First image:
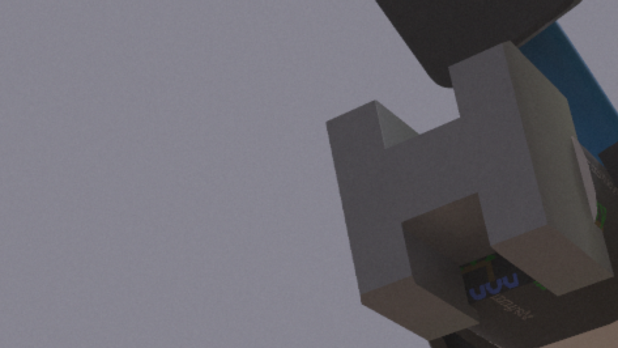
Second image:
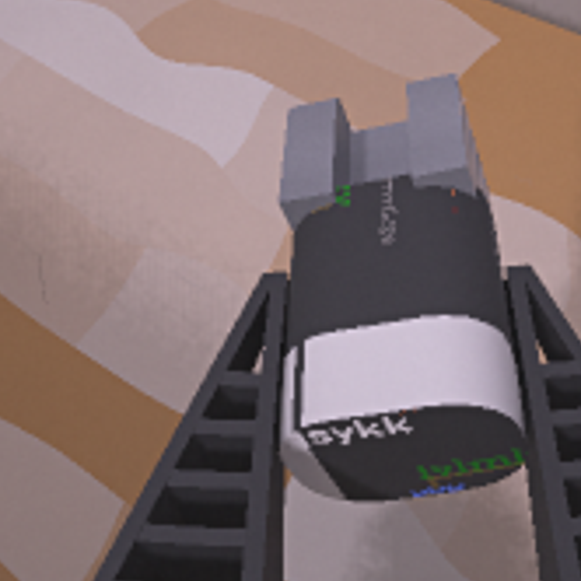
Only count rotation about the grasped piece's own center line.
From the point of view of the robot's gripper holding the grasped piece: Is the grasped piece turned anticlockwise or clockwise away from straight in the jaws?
anticlockwise

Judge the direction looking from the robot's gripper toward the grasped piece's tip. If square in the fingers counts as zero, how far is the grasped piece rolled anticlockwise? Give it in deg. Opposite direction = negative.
14
